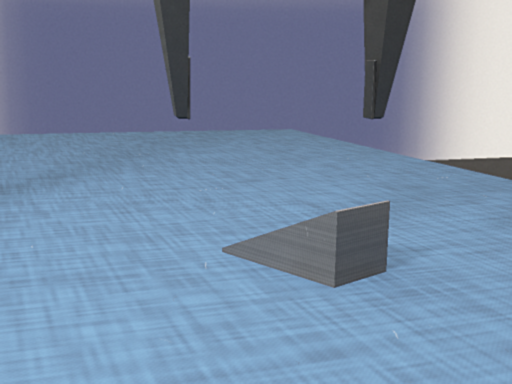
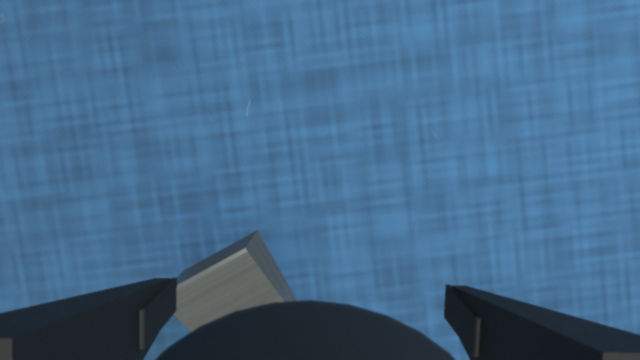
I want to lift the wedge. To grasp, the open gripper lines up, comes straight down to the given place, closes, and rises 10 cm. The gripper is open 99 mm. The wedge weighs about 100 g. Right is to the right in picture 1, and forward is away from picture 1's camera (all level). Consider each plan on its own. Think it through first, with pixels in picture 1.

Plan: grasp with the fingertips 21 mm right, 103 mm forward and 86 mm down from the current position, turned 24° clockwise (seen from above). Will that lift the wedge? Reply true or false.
Open fingertips: (233, 224) and (372, 233)
Their height above the table: 10 mm
Way in: clear.
Between the pads: nothing. They close 2 mm short of it.
Answer: false

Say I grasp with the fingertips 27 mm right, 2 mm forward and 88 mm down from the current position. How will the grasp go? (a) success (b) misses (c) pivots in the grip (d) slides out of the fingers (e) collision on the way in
Open fingertips: (237, 279) and (404, 270)
Their height above the table: 8 mm
Way in: clear.
The fingers overlap it by 37 mm from their tips.
They meet a corner or a slope.
That's too steep for friction to hold.
Answer: d

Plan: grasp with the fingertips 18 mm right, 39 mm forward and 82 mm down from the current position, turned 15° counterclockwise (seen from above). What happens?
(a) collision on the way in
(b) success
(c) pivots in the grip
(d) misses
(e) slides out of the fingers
Open fingertips: (232, 255) and (369, 238)
Their height above the table: 14 mm
Way in: clear.
The fingers overlap it by 22 mm from their tips.
Width at the pads: 52 mm
Once gripped, the pads press on it about 10° from head-on.
Weight: about 100 g
Center of mass: (318, 243), 2 mm horizontally from the middle of where it's gripped
The pads can hold that.
Answer: b
